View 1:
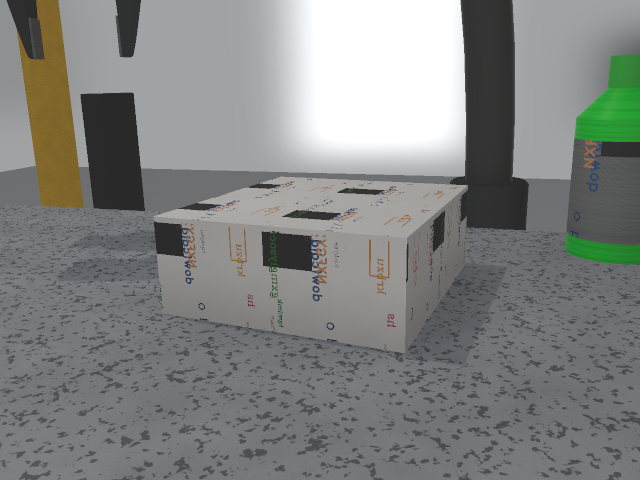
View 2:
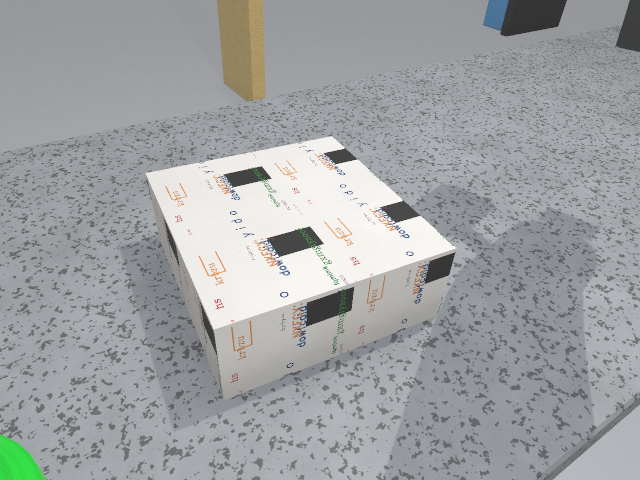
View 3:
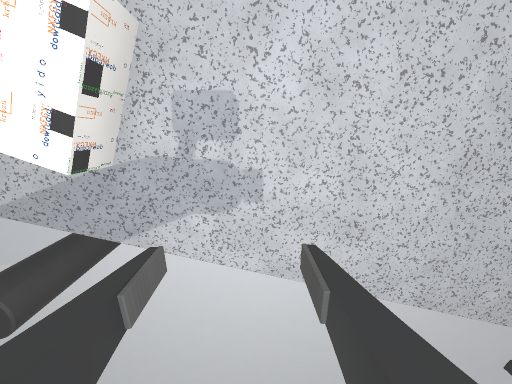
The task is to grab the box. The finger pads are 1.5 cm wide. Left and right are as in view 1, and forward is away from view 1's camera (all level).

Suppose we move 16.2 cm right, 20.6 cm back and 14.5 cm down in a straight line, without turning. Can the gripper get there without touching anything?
No
